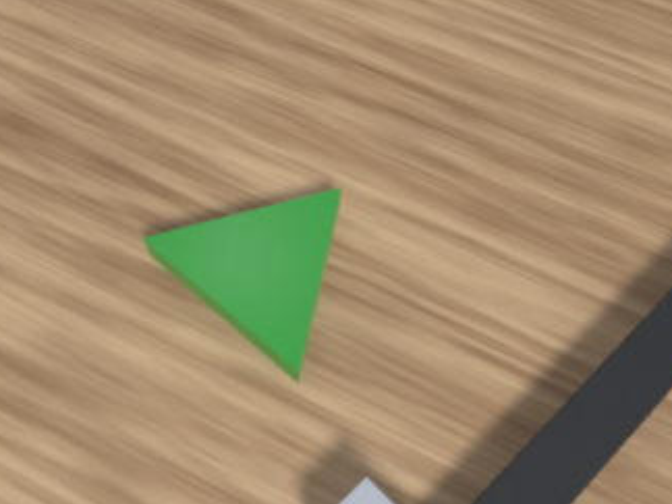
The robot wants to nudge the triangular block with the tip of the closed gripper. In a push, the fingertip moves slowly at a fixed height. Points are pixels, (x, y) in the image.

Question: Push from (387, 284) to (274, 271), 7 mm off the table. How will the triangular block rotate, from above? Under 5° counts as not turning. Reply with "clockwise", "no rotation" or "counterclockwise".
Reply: no rotation
